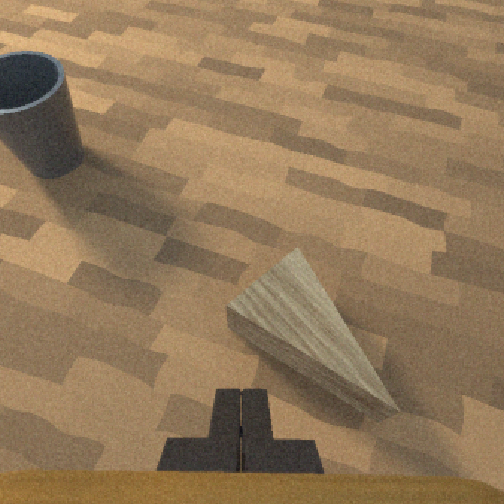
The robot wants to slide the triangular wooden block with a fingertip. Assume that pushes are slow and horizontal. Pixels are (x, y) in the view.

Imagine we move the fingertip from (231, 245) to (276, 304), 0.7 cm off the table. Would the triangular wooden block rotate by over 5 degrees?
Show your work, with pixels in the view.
In the view, it goes mostly down.
The center of mass is at (299, 326). Projected to the push's height, it's at (297, 332).
The push's line passes through the center of mass.
Pushing down, through the center of mass, slides it with almost no turn.
Answer: No
